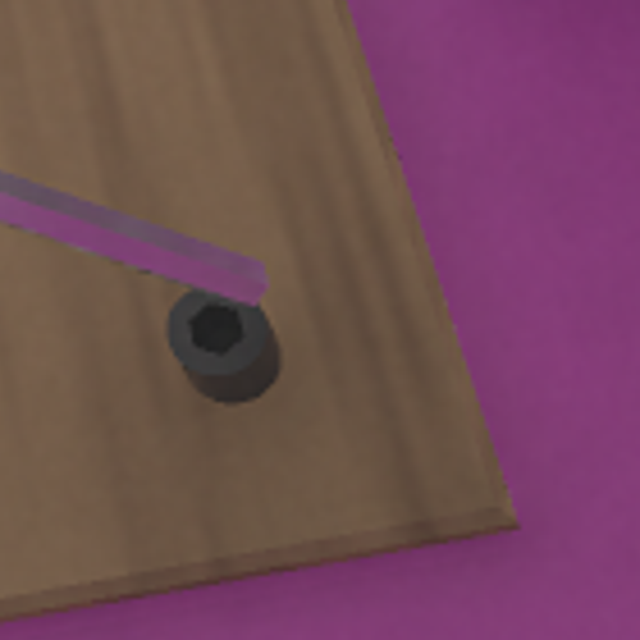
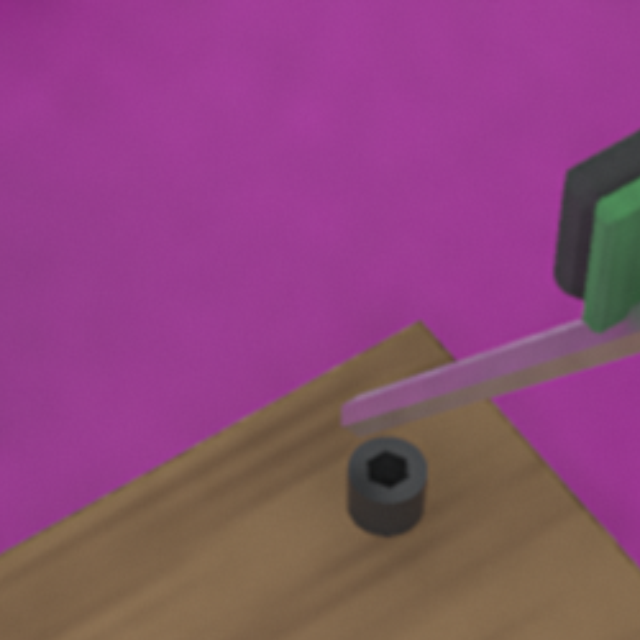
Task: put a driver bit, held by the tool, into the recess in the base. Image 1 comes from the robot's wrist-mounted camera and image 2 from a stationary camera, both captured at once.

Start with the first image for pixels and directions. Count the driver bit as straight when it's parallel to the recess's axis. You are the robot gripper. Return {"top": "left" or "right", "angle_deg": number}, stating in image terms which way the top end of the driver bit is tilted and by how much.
{"top": "left", "angle_deg": 31.8}
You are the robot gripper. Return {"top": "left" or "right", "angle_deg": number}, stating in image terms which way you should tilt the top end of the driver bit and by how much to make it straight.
{"top": "right", "angle_deg": 31.8}
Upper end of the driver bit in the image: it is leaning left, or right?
left
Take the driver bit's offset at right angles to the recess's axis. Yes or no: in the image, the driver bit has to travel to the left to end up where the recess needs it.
Yes
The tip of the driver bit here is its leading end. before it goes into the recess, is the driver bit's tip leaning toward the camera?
yes
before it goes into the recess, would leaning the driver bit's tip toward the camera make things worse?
yes
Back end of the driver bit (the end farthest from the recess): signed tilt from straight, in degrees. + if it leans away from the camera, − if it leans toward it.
9.9°
